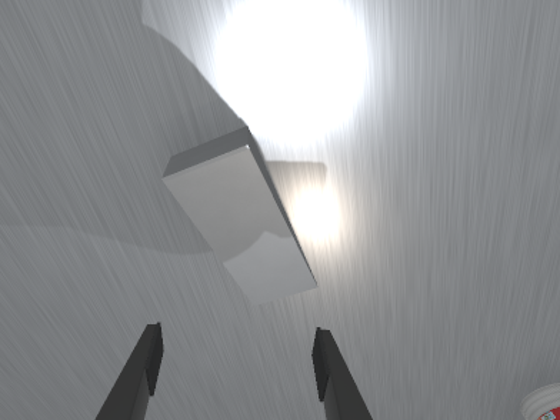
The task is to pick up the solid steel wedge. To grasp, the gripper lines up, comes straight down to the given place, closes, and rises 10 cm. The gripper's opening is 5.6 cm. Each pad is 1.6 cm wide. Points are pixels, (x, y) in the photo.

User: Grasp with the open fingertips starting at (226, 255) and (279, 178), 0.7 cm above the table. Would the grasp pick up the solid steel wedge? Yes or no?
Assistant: No
